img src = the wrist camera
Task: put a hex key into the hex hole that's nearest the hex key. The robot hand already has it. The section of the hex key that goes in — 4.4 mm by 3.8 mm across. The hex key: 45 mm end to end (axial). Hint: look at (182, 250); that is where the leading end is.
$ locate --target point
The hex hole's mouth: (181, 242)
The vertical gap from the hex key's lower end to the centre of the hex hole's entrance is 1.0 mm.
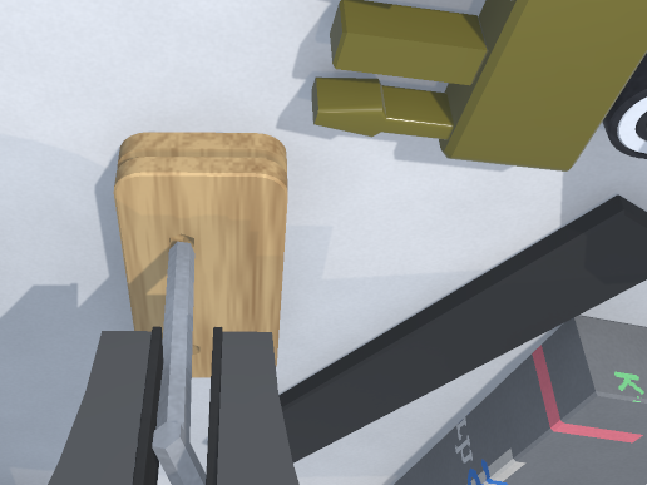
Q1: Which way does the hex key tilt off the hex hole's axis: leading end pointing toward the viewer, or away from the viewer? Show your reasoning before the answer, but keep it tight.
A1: If it were straight, the hex key would be seen about 56° from end-on
It's seen about 35° from end-on
Its rear end leans 56 - 35 = 21° toward the viewer, so its leading end points away from the viewer
Answer: away

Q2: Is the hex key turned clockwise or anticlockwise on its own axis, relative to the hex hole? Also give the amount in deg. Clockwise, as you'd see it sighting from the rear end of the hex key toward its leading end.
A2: anticlockwise, 19 degrees
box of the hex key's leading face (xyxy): [169, 240, 194, 260]
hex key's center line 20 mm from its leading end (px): (178, 328)
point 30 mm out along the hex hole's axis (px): (169, 413)
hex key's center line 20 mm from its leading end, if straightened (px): (174, 359)
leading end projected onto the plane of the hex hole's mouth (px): (182, 245)
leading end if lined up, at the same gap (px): (181, 246)
